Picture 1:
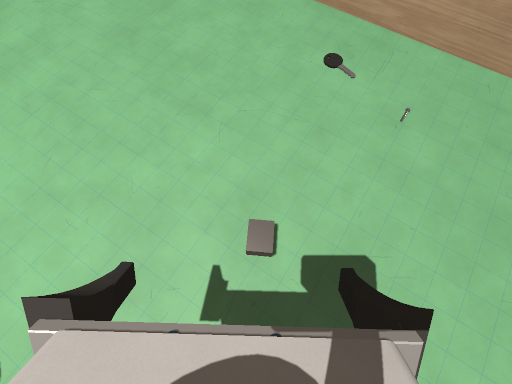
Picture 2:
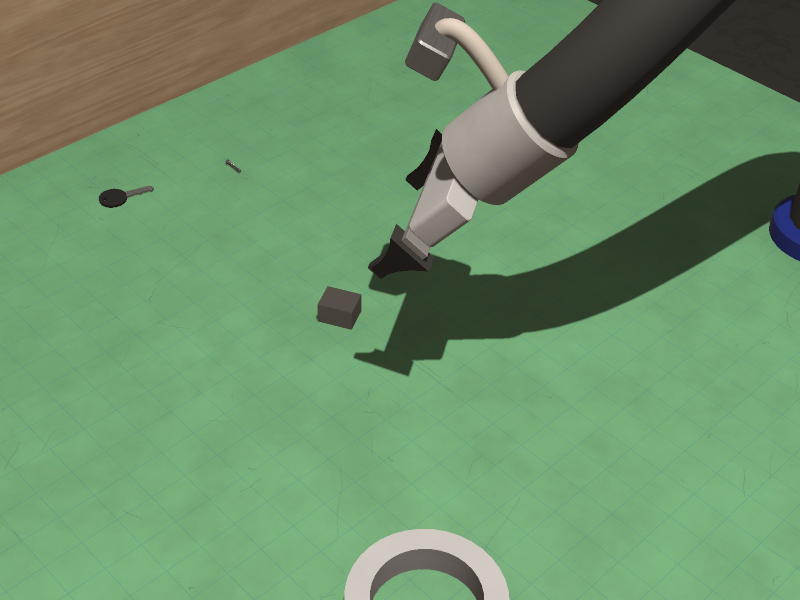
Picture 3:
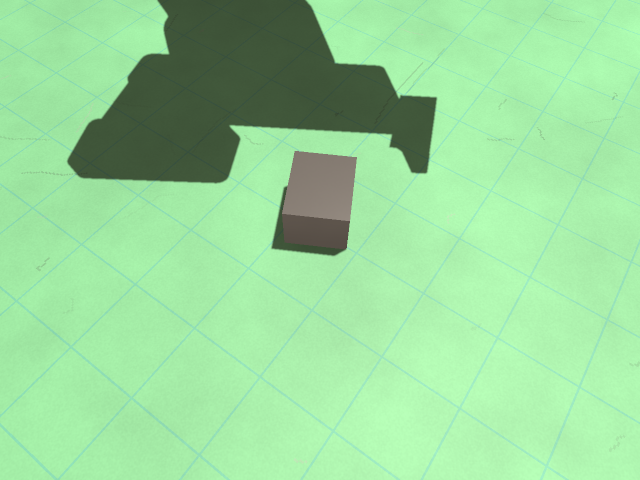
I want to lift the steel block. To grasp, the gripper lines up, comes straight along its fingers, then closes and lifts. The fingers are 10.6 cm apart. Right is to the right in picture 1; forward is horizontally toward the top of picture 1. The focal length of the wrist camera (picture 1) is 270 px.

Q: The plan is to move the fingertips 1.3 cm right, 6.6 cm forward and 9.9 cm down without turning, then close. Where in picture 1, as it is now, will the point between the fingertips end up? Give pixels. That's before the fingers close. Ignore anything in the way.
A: (258, 215)

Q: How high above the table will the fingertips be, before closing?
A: 2.2 cm

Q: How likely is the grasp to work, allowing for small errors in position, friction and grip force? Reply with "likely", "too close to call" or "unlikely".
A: too close to call
